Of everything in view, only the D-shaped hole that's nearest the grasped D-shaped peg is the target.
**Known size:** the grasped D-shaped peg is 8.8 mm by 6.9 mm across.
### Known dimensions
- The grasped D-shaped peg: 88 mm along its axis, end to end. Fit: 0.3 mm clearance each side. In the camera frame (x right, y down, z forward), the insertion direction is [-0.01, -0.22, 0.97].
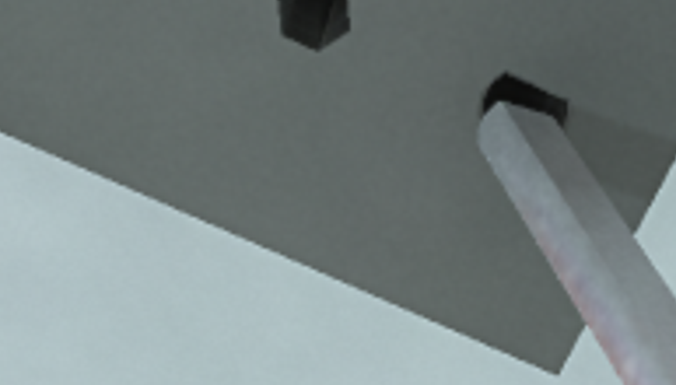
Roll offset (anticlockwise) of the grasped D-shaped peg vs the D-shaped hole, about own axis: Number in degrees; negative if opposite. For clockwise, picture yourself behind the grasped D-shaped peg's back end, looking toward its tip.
-3
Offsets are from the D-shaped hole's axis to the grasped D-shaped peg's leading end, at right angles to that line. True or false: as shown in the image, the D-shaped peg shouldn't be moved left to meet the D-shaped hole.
True
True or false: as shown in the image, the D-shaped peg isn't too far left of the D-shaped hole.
False
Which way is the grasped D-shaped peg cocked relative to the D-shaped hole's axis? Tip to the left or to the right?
left
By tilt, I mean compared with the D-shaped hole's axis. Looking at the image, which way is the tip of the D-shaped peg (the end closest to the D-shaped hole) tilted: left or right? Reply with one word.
left
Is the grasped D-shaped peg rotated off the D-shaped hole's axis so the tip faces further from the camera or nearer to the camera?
nearer
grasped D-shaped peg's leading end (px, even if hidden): (513, 125)
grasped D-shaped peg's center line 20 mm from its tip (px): (588, 241)
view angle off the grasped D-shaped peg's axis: 43 deg
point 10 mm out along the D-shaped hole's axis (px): (526, 145)
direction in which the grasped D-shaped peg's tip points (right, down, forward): [-0.38, -0.45, 0.81]
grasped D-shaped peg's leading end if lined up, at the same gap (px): (525, 118)
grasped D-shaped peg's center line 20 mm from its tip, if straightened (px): (515, 202)
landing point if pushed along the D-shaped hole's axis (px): (513, 116)
